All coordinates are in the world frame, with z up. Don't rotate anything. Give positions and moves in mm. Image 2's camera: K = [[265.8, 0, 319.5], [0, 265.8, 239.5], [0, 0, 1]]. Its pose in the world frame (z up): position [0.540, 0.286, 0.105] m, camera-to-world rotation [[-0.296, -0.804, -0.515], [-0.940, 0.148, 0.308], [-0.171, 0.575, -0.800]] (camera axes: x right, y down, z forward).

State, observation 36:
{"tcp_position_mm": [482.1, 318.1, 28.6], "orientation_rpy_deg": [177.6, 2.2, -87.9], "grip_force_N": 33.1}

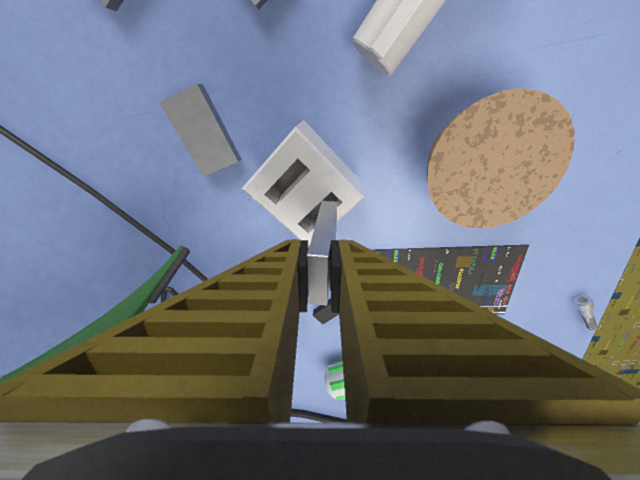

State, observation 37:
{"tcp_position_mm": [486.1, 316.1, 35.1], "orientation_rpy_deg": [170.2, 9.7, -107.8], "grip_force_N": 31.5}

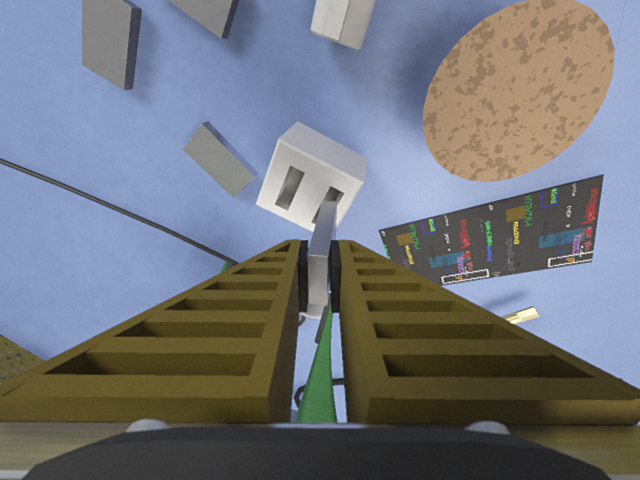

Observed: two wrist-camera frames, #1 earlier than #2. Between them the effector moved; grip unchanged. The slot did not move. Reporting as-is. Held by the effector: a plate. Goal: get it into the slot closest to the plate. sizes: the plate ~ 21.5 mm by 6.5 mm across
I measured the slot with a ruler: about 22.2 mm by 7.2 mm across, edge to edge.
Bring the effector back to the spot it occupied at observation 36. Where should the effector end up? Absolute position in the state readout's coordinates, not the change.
[482.1, 318.1, 28.6]

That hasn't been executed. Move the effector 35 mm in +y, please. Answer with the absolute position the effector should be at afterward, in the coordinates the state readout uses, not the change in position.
[486.1, 351.1, 35.1]
